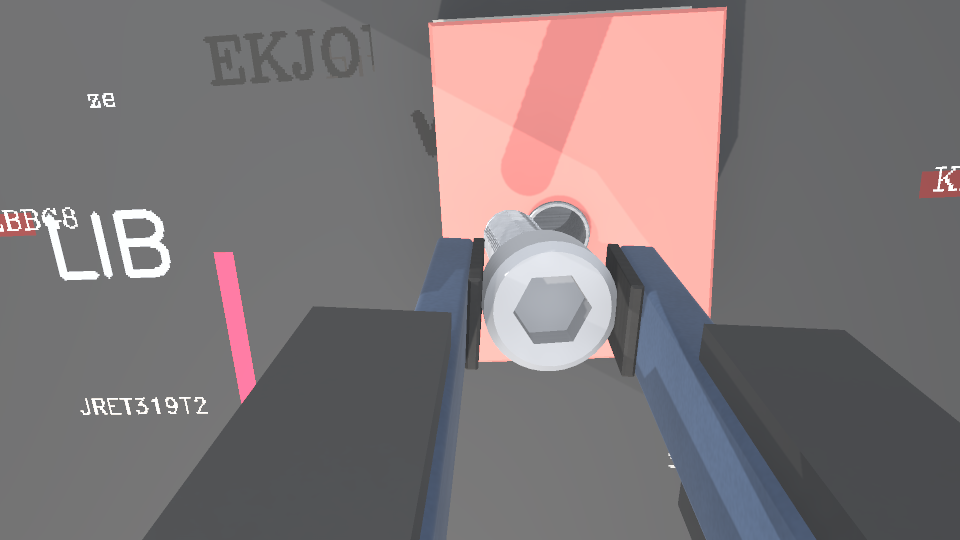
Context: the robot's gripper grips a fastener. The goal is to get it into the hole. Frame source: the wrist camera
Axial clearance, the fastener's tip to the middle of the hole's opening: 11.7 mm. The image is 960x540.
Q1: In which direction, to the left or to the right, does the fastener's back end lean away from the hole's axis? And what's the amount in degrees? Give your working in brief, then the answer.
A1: Tip at (510,236)
50 mm back along its center line: (536,281)
If it were straight, that would be at (514,296)
The difference has a component of 21.2 px to the right
At about 4.76 px/mm, that's 21.2 / 4.76 = 4.5 mm
Its back end leans asin(4.5 / 50) = 5° that way, so its tip points to the left
=> Right, 5°
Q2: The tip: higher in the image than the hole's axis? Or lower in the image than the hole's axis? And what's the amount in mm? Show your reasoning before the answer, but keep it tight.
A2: Tip at (510,236), hole at (556,235)
Gap along the axis ≈ 11.7 mm
Pushed straight in, it lands at (510,226)
Its miss has a component of 8.0 px toward the top of the picture
Scale that way ≈ 3.28 px/mm
Offset = 8.0 / 3.28 = 2.4 mm
=> Higher, 2.4 mm
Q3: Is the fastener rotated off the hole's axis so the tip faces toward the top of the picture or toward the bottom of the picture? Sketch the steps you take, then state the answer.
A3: Tip at (510,236)
50 mm back along its center line: (536,281)
If it were straight, that would be at (514,296)
The difference has a component of 15.0 px toward the top of the picture
At about 4.5 px/mm, that's 15.0 / 4.5 = 3.3 mm
Its back end leans asin(3.3 / 50) = 4° that way, so its tip points toward the bottom of the picture
=> Down
